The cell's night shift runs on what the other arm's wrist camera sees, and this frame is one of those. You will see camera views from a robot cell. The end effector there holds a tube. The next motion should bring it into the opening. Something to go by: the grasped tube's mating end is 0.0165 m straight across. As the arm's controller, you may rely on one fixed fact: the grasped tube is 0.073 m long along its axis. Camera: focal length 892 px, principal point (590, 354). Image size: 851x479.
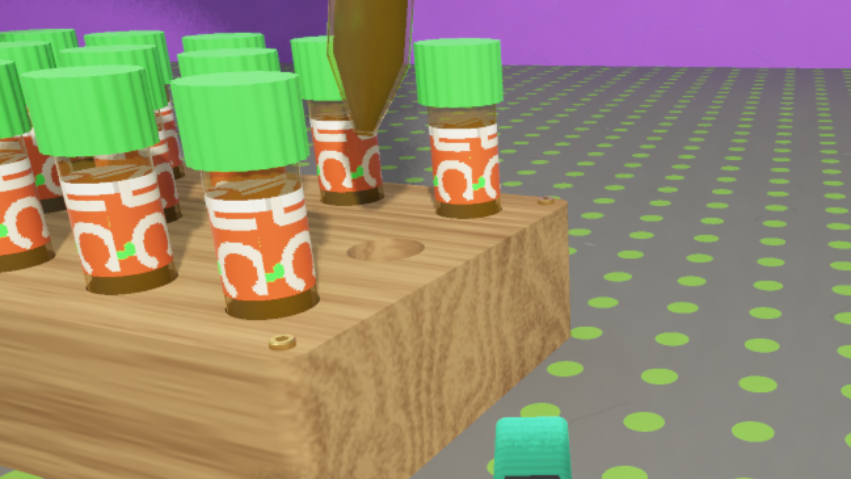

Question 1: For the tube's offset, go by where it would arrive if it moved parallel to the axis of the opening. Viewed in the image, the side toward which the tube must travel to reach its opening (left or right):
Right
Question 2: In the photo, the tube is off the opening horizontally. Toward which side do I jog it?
The right side
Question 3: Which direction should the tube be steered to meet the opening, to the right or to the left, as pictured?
It should be steered to the right.
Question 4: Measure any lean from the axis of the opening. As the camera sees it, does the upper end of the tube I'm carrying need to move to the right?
No
